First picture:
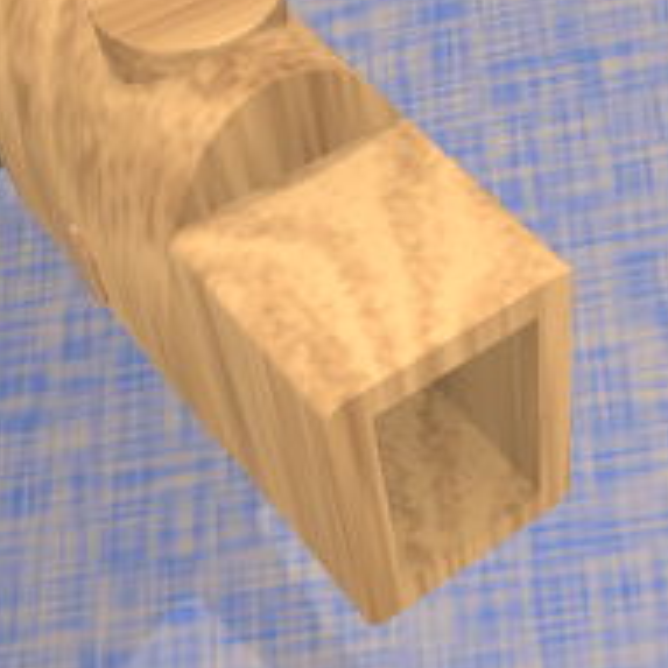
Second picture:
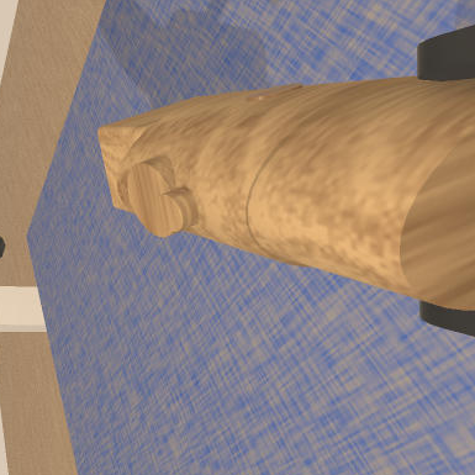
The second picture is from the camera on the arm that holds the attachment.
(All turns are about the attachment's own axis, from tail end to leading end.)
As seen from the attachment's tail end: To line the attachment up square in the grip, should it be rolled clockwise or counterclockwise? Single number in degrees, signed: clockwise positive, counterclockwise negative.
17
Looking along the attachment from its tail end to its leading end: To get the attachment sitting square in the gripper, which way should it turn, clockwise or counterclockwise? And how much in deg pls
17° clockwise
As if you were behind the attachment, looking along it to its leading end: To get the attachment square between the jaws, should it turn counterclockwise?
No
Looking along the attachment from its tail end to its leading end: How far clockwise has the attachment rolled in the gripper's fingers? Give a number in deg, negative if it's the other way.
-17
